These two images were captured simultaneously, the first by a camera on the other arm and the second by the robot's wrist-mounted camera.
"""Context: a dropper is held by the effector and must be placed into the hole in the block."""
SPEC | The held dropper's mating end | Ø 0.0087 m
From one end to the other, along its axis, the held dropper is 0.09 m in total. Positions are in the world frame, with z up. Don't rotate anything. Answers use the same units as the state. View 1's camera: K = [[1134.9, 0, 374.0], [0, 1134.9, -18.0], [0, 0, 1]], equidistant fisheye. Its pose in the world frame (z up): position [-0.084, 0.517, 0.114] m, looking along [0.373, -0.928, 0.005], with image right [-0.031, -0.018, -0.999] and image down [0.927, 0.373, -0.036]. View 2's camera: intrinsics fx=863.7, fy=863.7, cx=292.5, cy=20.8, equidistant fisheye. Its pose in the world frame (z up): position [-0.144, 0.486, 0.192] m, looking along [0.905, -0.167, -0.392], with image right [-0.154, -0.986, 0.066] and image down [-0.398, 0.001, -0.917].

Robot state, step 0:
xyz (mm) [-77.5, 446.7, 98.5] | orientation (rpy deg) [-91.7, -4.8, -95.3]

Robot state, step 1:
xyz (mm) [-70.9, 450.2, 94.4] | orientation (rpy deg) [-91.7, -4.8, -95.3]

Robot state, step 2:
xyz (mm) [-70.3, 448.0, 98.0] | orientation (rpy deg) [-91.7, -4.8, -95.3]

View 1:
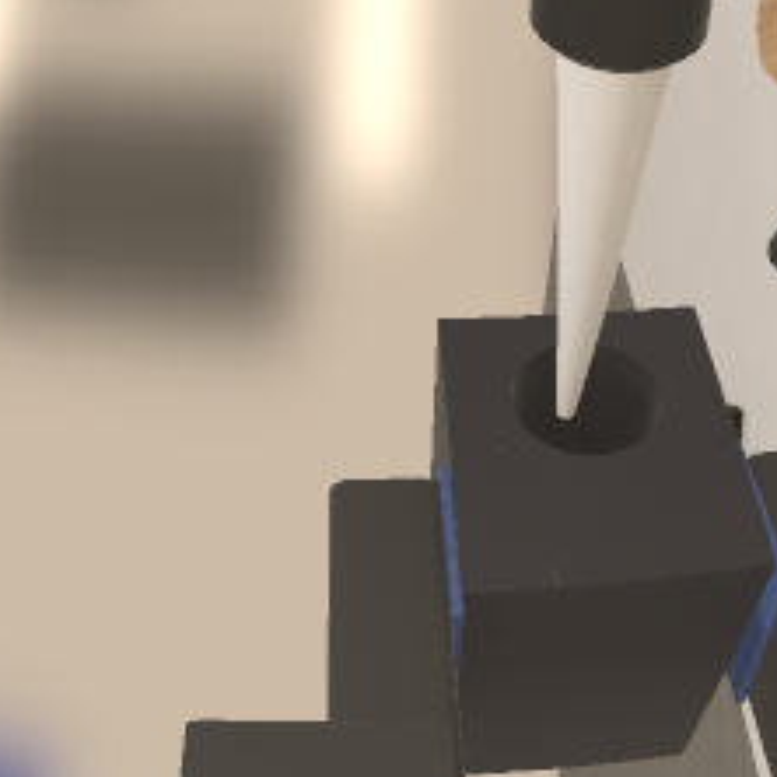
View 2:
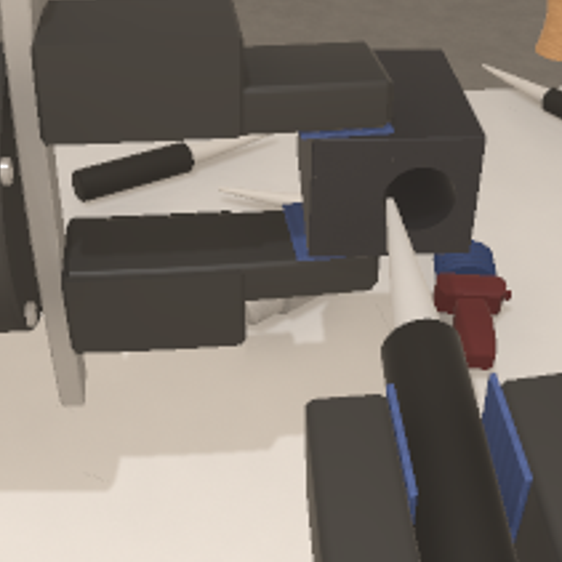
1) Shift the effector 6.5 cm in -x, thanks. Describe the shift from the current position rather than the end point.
[-65.0, 0.0, 0.0]

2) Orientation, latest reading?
[-91.7, -4.8, -95.3]

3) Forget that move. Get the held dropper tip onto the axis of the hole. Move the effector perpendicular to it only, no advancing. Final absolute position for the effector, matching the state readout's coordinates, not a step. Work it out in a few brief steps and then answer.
Now at [-70.3, 448.0, 98.0]
Move by [-1.0, -7.6, -3.7]
x: -70.3 - 1.0 = -71.3
y: 448.0 - 7.6 = 440.4
z: 98.0 - 3.7 = 94.3
=> [-71.3, 440.4, 94.3]
